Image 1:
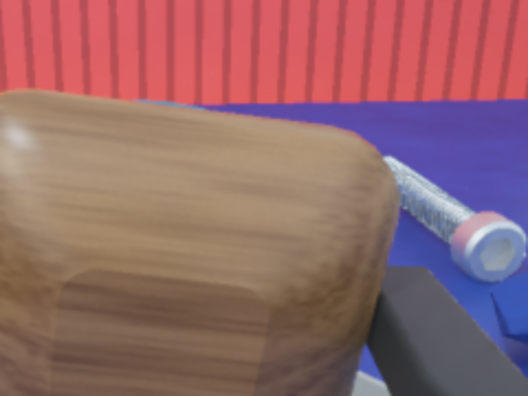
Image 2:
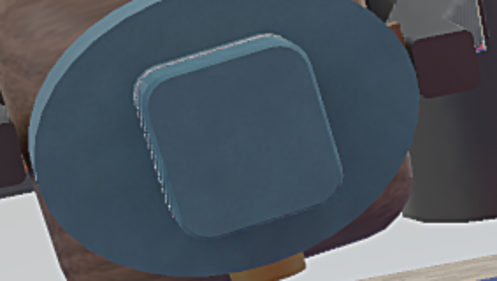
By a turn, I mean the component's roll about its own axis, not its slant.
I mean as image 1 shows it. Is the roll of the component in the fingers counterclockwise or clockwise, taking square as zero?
Clockwise
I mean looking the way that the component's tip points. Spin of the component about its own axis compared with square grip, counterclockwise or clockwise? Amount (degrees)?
6° clockwise
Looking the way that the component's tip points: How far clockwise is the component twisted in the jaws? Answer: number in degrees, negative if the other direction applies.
6
